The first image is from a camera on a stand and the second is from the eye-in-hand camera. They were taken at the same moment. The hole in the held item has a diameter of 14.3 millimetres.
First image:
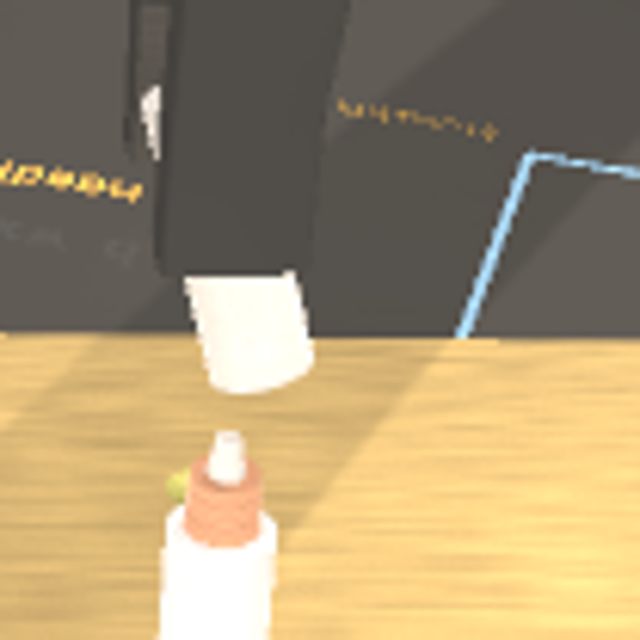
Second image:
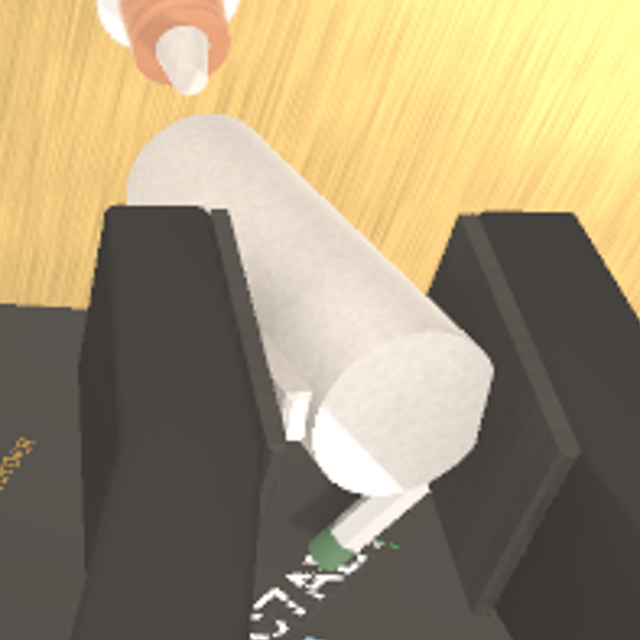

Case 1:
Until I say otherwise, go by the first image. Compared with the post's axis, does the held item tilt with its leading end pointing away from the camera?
No
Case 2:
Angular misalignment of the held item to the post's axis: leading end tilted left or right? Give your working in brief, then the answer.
Leading end at [262, 370]
10 mm back along its center line: [248, 312]
If it were straight, that would be at [266, 315]
The difference has a component of 18.8 px left
At about 6.43 px/mm, that's 18.8 / 6.43 = 2.9 mm
Its back end leans asin(2.9 / 10) = 17° that way, so its leading end points right
=> Right
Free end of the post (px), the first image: [229, 435]
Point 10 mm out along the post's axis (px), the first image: [233, 382]
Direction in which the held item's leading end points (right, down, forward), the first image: [0.21, 0.84, 0.49]
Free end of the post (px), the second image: [190, 82]
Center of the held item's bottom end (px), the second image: [196, 181]
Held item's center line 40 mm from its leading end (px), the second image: [366, 372]
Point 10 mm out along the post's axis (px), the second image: [204, 136]
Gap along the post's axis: 12.5 mm
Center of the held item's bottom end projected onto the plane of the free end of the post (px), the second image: [179, 112]
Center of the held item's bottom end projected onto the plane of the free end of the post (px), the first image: [256, 437]
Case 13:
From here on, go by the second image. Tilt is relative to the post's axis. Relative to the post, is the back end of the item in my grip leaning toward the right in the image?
Yes
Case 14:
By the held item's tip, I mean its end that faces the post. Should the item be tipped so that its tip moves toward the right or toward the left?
Its tip should move toward the right.
